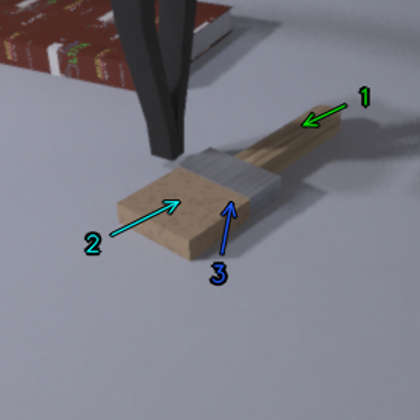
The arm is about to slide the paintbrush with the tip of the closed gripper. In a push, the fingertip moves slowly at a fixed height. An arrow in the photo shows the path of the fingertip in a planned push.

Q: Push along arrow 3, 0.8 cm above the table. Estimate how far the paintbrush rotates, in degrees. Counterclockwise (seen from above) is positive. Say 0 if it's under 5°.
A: -10
